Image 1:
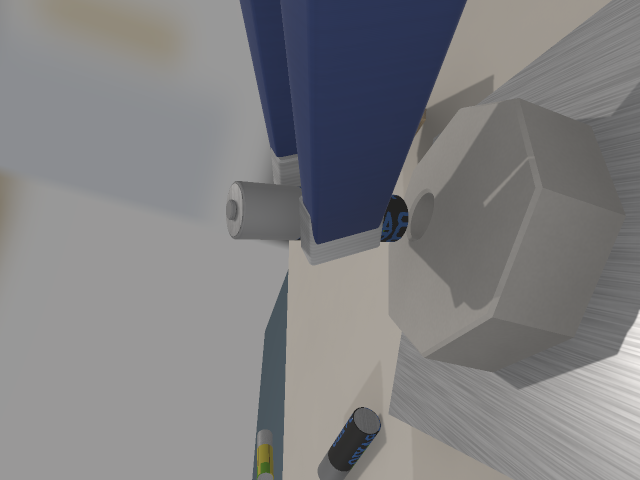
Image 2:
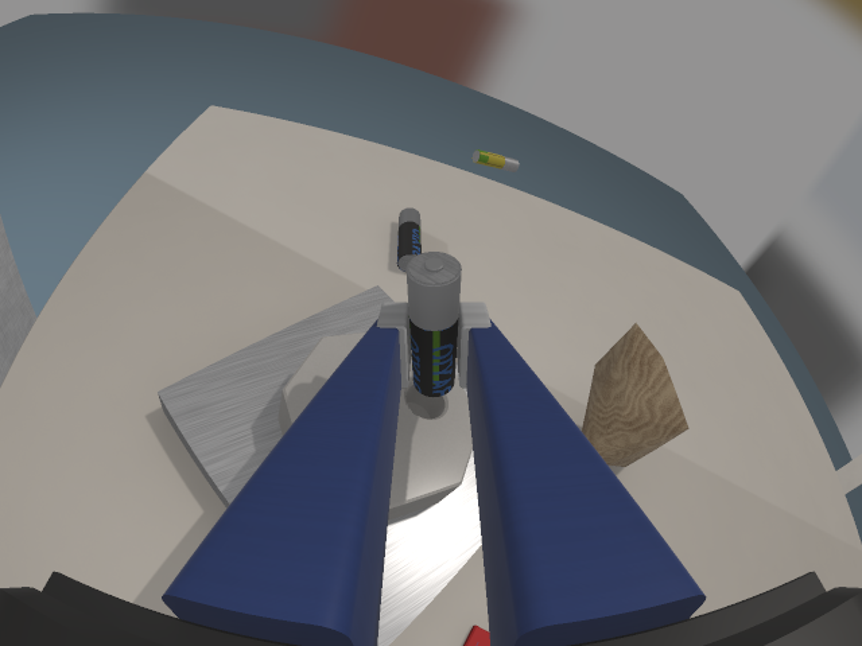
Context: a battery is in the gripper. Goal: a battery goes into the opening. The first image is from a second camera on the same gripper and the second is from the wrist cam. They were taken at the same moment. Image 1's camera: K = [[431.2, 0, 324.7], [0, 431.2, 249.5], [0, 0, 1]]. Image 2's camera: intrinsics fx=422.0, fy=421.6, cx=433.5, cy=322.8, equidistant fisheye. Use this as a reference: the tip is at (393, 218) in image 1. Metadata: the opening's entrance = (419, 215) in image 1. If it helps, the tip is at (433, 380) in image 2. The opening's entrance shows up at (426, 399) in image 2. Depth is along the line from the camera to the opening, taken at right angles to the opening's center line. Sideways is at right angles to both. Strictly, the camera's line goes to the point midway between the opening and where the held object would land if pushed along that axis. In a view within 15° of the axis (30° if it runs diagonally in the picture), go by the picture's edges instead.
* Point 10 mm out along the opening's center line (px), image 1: (389, 206)
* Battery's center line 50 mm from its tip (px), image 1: (233, 210)
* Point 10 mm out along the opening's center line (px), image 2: (437, 384)
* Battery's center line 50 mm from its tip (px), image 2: (433, 267)
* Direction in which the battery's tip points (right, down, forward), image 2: [0.00, 0.68, 0.73]
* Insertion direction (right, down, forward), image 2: [-0.37, 0.64, 0.68]
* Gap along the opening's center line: 6.9 mm
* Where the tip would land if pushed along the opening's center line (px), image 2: (426, 391)
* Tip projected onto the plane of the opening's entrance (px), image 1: (414, 224)
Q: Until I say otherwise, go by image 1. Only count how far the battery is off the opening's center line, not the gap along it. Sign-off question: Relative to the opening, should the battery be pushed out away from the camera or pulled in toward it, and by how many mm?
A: In toward the camera, 1.7 mm
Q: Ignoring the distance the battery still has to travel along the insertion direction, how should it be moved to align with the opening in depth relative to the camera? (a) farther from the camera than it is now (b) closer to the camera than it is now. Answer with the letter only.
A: b
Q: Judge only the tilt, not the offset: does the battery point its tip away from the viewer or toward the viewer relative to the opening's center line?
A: Away
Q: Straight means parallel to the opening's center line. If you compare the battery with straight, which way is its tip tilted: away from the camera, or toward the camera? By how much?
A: Away from the camera, 19 degrees
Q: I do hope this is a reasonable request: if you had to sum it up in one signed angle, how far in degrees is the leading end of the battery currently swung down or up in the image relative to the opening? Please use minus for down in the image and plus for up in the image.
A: +10°
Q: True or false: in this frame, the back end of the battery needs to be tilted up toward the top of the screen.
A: True
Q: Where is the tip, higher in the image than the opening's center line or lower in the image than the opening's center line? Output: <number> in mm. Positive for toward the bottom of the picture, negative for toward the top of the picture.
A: 3.0
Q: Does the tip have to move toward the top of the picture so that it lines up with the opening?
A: Yes
